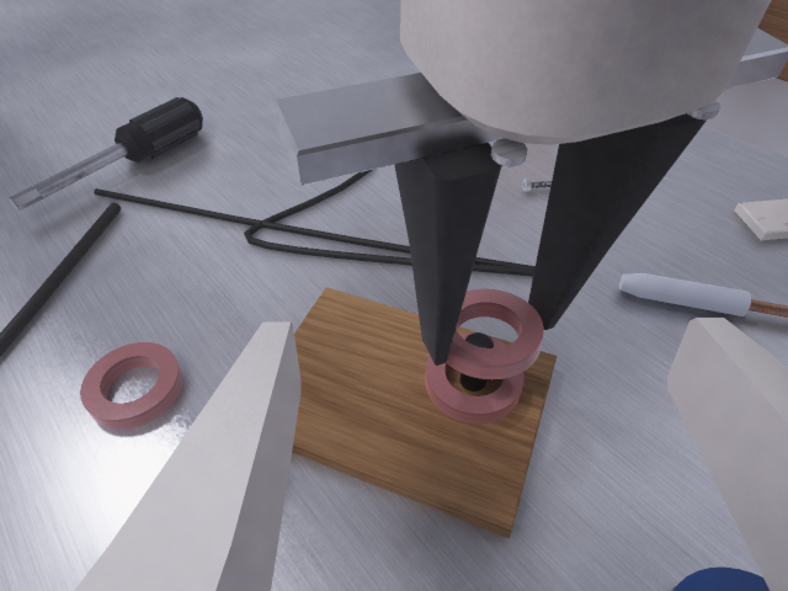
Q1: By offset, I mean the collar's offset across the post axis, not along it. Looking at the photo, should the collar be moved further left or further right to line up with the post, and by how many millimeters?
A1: Further left, 1.9 mm

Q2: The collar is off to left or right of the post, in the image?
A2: Right

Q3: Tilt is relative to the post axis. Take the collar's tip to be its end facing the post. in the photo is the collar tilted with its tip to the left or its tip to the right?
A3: right

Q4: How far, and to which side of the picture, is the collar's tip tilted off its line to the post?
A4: 3° to the right

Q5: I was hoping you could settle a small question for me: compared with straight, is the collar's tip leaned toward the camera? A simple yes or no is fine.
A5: Yes

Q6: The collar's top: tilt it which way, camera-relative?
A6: Toward the camera.
